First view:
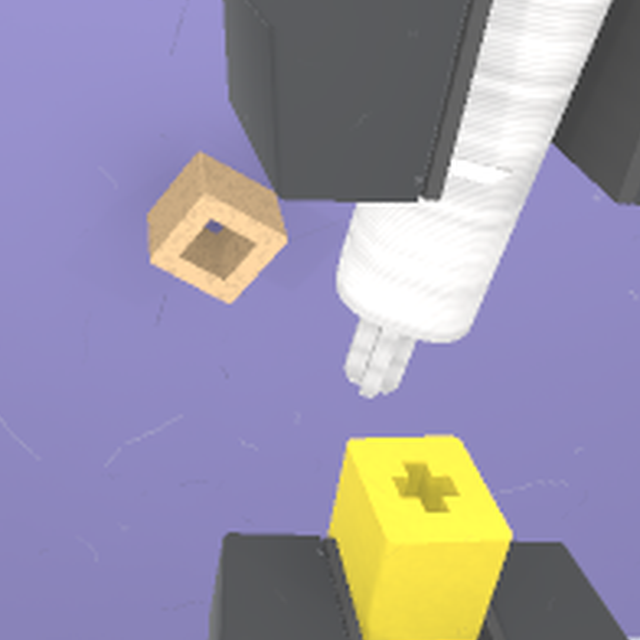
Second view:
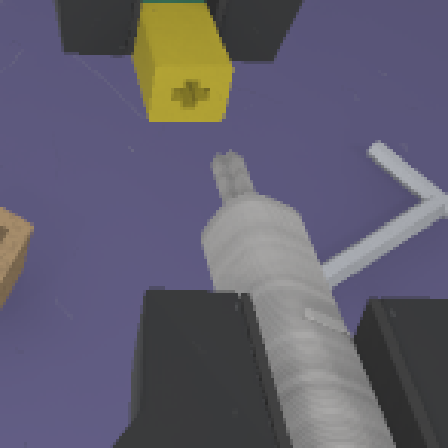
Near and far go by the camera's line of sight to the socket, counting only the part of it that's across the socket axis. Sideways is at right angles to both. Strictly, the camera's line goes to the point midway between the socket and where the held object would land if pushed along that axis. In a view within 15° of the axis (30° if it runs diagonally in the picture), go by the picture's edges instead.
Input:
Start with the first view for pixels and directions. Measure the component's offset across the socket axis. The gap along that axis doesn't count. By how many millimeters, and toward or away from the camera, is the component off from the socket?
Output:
2.7 mm away from the camera.
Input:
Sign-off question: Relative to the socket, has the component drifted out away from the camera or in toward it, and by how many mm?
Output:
Out away from the camera, 2.7 mm
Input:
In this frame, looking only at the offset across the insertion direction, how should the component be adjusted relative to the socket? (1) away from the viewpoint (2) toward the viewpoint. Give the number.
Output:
2
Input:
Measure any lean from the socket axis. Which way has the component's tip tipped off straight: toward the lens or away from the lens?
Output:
Away from the lens, by 4°.
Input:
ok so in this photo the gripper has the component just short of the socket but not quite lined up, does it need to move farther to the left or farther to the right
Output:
farther to the right
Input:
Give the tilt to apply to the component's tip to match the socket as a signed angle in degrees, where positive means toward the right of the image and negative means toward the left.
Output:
+5°
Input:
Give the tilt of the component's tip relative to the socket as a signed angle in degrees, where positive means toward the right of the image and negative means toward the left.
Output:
-5°
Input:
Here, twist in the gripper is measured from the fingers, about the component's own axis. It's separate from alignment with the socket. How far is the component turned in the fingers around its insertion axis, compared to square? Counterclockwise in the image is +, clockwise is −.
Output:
-26°
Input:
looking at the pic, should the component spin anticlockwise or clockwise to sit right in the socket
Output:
anticlockwise
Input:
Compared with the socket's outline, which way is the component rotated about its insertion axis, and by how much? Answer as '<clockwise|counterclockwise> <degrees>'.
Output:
clockwise 26
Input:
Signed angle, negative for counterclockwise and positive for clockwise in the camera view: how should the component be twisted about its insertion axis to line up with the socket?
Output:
-26°
